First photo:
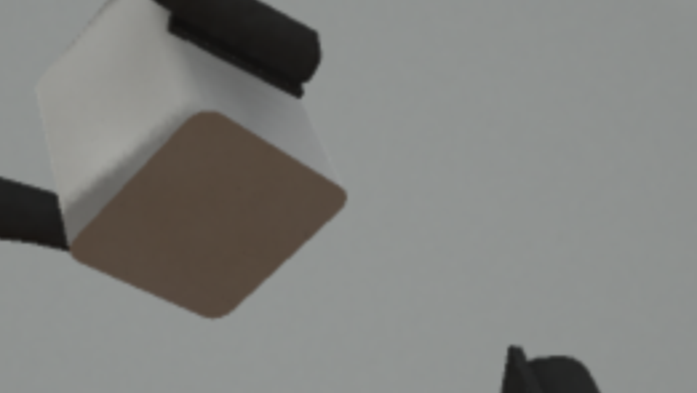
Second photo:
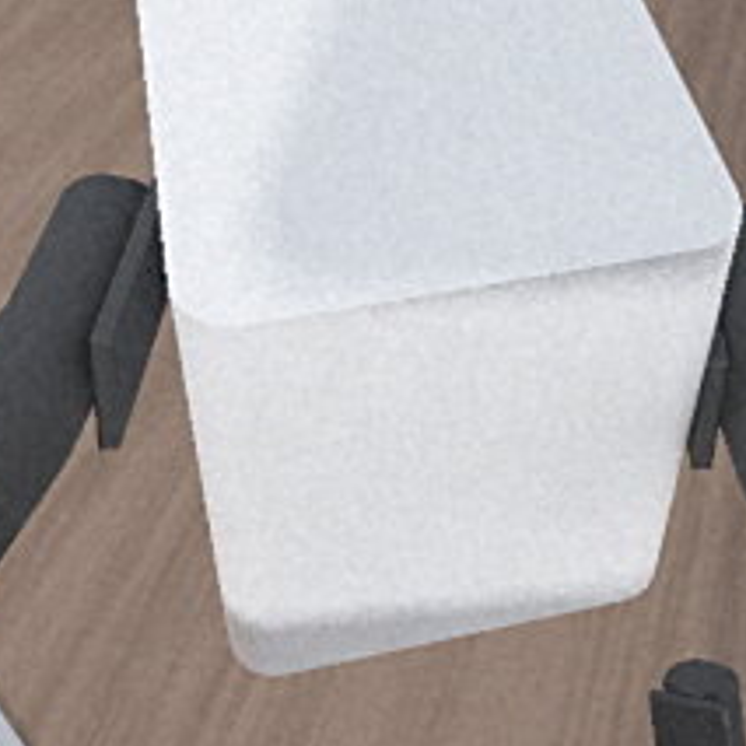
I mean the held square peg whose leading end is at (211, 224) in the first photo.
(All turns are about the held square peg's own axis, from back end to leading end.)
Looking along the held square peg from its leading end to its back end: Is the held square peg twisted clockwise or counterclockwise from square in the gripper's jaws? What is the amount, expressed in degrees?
14° clockwise
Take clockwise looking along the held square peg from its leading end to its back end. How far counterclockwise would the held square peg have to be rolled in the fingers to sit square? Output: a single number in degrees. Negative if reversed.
14
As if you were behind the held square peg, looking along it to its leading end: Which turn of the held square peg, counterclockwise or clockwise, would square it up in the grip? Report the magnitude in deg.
14° clockwise
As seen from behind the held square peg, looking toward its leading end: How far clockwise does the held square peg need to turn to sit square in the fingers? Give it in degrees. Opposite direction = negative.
14
